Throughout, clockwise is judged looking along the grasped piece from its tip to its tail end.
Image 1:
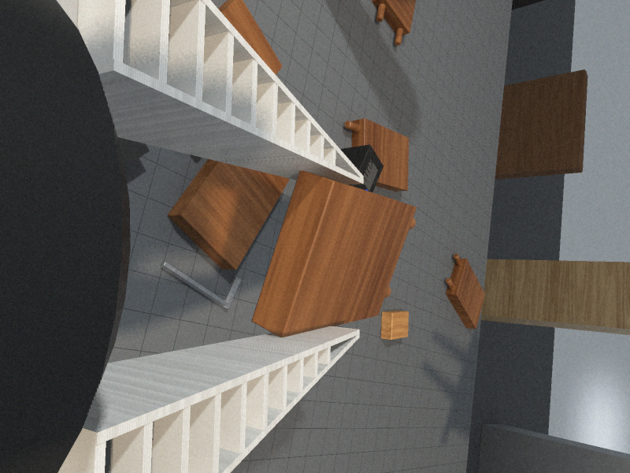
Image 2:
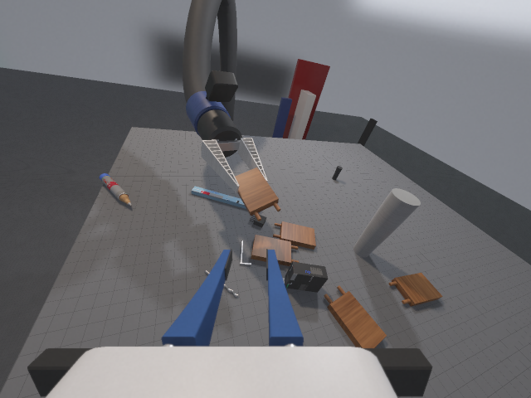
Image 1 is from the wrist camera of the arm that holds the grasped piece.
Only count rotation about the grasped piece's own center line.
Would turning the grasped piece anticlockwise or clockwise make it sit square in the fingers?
Clockwise
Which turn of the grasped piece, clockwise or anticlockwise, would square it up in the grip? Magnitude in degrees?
Clockwise, 19 degrees
